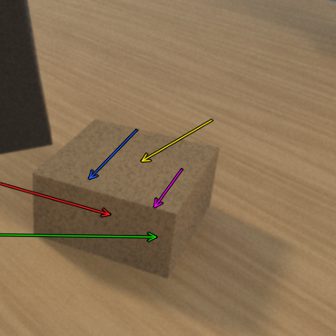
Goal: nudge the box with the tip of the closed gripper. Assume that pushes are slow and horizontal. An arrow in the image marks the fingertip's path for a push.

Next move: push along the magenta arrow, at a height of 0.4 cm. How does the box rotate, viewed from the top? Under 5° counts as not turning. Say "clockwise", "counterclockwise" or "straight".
clockwise
